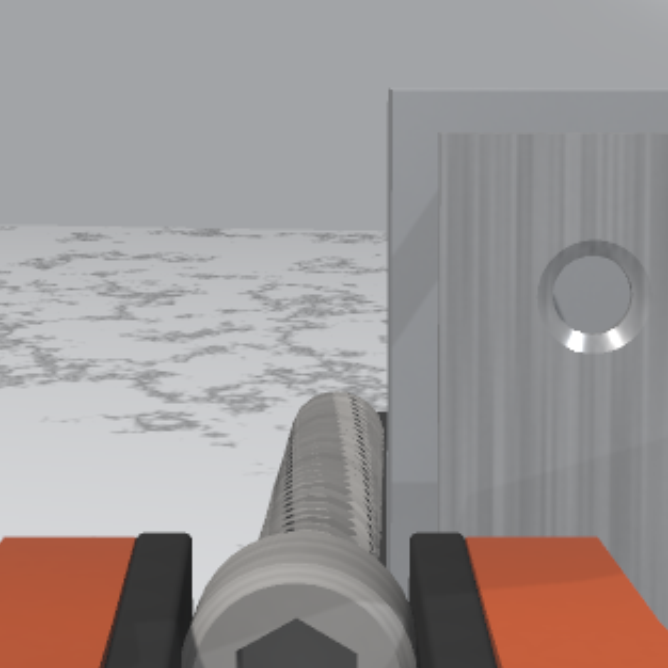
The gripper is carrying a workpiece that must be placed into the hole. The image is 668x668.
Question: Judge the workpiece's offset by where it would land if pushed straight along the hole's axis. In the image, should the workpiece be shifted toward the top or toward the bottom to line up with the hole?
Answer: Toward the top
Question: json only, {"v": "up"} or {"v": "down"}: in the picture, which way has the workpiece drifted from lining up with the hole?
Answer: {"v": "down"}
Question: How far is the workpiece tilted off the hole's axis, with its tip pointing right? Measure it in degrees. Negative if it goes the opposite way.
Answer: 2.7
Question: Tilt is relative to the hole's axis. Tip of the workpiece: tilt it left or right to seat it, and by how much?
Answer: Left by 2.7°
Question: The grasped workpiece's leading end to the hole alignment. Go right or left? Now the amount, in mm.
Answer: Right, 21.7 mm
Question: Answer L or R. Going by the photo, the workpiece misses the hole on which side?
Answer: L
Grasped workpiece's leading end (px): (337, 435)
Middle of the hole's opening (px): (594, 296)
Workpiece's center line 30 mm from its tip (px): (312, 590)
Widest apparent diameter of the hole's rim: 80 px
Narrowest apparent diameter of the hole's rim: 79 px
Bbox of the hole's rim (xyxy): [554, 257, 634, 336]
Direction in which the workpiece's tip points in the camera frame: [0.06, -0.06, 1.00]
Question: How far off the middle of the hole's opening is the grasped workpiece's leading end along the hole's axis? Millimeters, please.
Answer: Hard to tell when looking along the axis: roughly 26 to 41 mm. A side view would help.
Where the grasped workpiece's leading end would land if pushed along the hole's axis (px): (333, 342)
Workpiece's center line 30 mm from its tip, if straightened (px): (343, 591)
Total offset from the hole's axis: 22.0 mm
